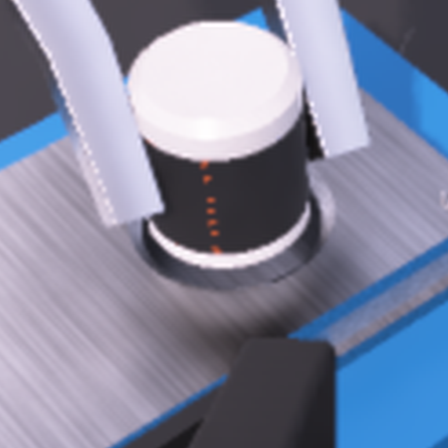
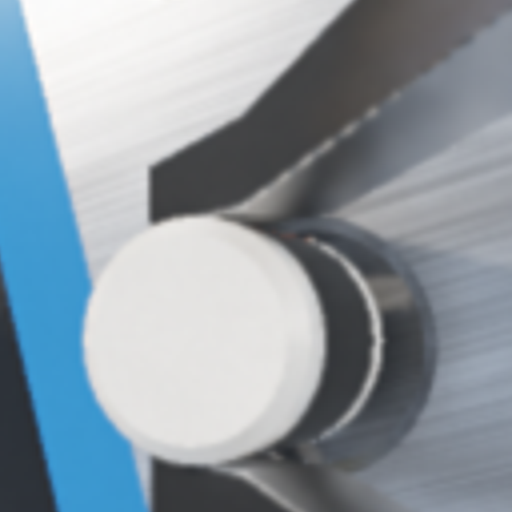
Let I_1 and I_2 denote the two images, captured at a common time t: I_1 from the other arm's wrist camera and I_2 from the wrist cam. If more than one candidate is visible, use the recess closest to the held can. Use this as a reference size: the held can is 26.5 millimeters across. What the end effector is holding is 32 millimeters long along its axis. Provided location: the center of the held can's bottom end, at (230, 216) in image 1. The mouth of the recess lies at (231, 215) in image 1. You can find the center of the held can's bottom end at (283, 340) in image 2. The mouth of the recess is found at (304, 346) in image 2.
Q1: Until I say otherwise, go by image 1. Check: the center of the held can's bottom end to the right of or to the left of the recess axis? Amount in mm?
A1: left, 0.2 mm

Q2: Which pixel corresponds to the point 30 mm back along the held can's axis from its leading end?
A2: (215, 79)

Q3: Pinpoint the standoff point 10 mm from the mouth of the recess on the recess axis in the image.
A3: (226, 172)

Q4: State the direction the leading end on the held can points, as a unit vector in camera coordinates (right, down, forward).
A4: [-0.03, 0.70, 0.71]

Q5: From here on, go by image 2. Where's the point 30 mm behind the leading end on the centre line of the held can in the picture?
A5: (194, 340)

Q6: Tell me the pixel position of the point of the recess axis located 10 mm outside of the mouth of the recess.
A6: (279, 347)

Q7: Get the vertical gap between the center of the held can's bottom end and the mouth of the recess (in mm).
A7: 2.2 mm

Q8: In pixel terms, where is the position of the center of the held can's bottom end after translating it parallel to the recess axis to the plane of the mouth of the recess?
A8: (288, 340)

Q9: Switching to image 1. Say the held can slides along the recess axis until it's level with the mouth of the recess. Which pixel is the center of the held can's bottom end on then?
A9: (231, 225)
